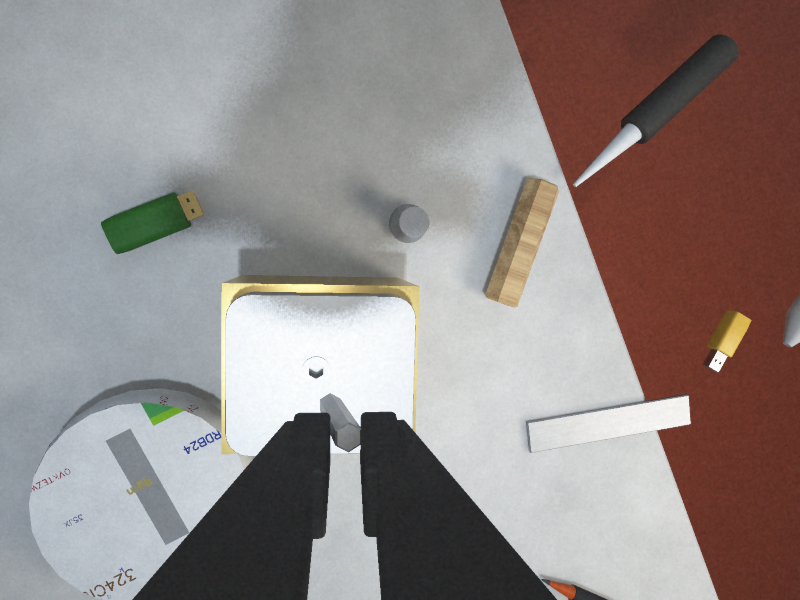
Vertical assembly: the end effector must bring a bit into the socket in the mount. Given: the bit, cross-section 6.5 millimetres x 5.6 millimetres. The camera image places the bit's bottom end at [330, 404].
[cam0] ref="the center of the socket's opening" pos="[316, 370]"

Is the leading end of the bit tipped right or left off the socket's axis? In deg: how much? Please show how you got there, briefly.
Leading end at [330, 404]
30 mm back along its center line: [344, 429]
If it were straight, that would be at [333, 442]
The difference has a component of 10.7 px right
At about 4.49 px/mm, that's 10.7 / 4.49 = 2.4 mm
Its rear end leans asin(2.4 / 30) = 5° that way, so its leading end points left
Answer: left, 5 degrees

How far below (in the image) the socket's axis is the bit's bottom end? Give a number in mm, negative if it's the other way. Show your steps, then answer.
Leading end at [330, 404], socket at [316, 370]
Gap along the axis ≈ 86.0 mm
Pushed straight in, it lands at [324, 347]
Its miss has a component of 23.3 px toward the top of the picture
Scale that way ≈ 2.28 px/mm
Offset = 23.3 / 2.28 = 10.2 mm
Answer: -10.2

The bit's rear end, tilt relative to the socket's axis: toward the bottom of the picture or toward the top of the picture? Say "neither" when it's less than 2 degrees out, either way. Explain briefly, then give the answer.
Leading end at [330, 404]
30 mm back along its center line: [344, 429]
If it were straight, that would be at [333, 442]
The difference has a component of 12.4 px toward the top of the picture
At about 4.35 px/mm, that's 12.4 / 4.35 = 2.9 mm
Its rear end leans asin(2.9 / 30) = 6° that way, so its leading end points toward the bottom of the picture
Answer: up

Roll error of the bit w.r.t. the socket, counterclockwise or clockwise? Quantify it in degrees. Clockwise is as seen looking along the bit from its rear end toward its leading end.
counterclockwise, 1 degree

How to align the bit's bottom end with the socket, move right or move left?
left

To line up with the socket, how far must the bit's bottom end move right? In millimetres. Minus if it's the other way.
-3.9

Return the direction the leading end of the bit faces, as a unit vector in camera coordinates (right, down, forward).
[-0.22, 0.02, 0.98]
